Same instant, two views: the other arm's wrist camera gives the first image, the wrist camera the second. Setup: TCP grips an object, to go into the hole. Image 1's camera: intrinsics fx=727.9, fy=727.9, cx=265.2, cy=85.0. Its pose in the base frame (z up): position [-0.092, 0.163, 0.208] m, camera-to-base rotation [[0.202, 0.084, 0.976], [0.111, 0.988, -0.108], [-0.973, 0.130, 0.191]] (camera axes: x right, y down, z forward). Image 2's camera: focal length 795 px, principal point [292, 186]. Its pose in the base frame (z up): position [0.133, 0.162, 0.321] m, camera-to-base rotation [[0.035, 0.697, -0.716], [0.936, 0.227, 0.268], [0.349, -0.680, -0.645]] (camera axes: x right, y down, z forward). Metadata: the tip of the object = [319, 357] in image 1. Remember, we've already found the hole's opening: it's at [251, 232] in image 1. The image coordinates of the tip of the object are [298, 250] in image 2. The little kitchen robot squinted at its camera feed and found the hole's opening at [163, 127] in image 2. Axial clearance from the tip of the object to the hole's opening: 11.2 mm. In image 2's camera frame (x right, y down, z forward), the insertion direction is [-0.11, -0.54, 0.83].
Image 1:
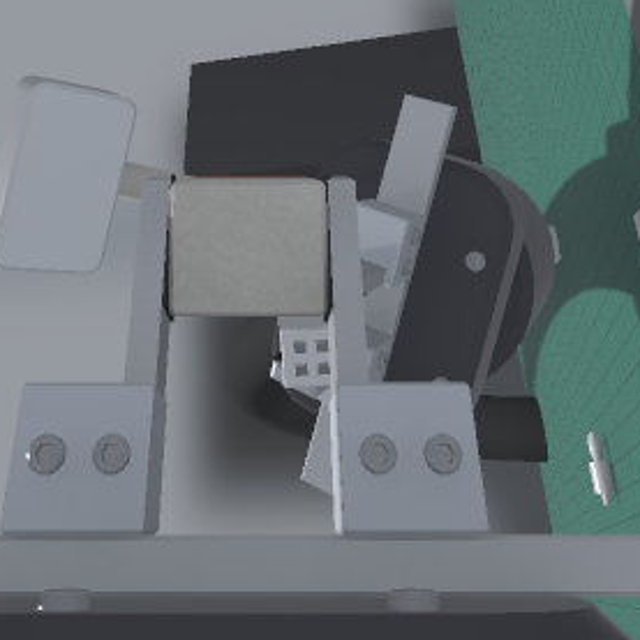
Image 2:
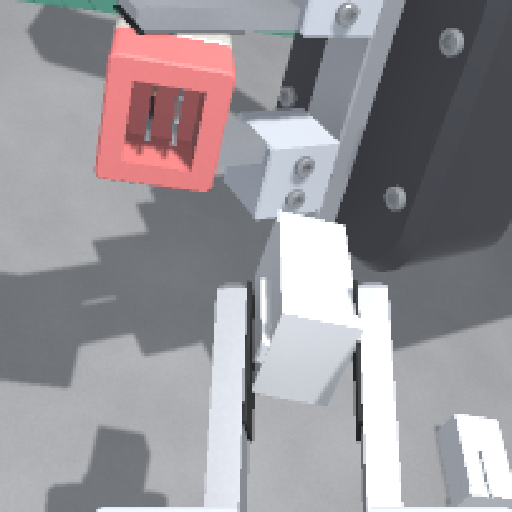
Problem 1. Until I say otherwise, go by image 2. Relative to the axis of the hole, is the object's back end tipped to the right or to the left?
Left

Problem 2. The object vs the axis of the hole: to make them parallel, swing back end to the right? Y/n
Yes

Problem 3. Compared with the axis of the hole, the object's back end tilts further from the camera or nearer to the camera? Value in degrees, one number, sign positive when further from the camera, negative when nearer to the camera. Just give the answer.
1

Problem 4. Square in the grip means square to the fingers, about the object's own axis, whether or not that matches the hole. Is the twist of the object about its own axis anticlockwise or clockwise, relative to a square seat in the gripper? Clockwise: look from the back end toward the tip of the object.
Clockwise

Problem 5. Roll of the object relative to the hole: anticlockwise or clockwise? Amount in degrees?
4° clockwise

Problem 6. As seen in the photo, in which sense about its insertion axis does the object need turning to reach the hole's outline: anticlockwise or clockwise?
anticlockwise

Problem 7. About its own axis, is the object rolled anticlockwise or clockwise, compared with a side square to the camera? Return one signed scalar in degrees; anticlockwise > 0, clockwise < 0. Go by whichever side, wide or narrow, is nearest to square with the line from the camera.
-20

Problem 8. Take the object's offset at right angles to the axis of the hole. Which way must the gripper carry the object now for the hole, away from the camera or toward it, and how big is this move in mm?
Toward the camera, 18.3 mm.

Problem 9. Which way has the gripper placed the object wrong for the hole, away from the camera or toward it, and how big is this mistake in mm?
Away from the camera, 18.3 mm.
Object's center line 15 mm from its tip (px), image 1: [316, 333]
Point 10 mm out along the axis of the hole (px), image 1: [252, 228]
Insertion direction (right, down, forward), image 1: [0.00, -0.11, -0.99]
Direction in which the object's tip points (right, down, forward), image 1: [-0.03, -0.04, -1.00]
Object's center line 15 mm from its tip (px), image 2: [302, 314]
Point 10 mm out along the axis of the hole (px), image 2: [161, 160]
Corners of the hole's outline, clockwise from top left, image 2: [132, 80], [206, 92], [191, 171], [121, 161]
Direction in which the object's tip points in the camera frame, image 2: [-0.04, -0.56, 0.83]
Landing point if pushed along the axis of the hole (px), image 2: [291, 211]
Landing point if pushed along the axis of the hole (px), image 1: [324, 374]
